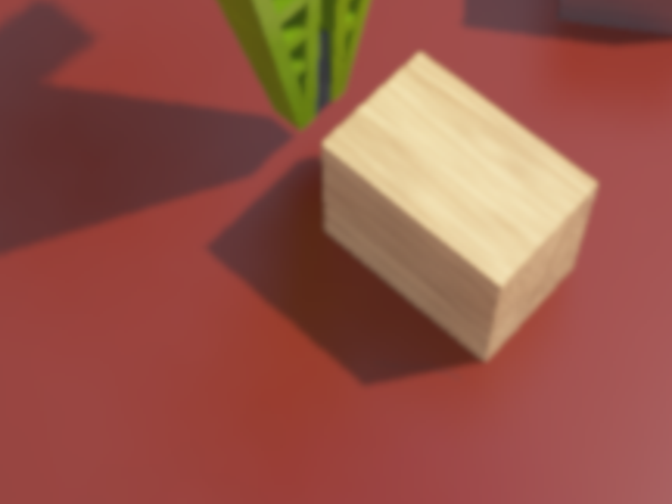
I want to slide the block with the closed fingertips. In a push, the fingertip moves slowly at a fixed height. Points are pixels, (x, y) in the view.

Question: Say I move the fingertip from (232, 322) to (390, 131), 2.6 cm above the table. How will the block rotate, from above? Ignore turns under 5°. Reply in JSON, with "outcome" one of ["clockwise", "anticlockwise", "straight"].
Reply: {"outcome": "clockwise"}

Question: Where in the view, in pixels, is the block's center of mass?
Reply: (453, 208)

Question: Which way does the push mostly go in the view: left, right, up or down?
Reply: up
